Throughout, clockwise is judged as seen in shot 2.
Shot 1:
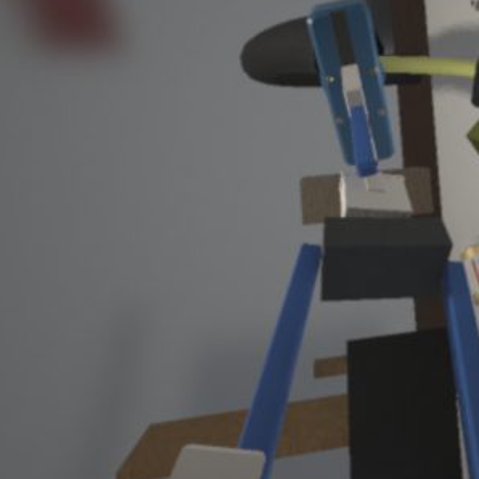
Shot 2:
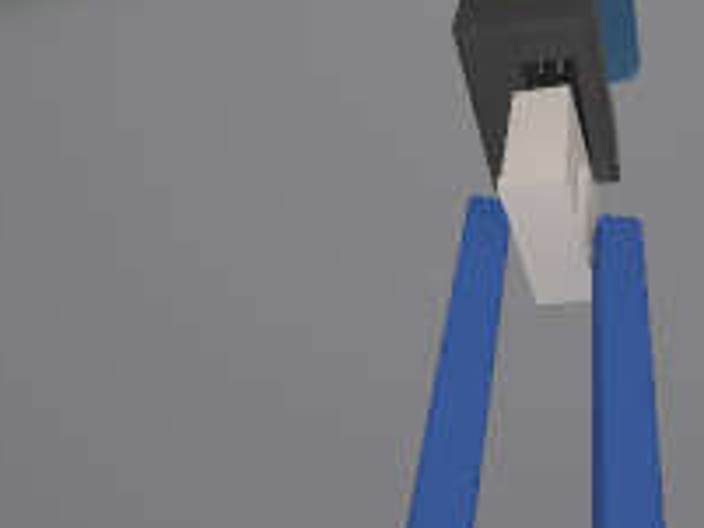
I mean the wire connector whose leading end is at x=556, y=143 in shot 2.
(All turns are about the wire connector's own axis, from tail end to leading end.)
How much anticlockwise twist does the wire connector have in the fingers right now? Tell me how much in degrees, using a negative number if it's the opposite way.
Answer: 20
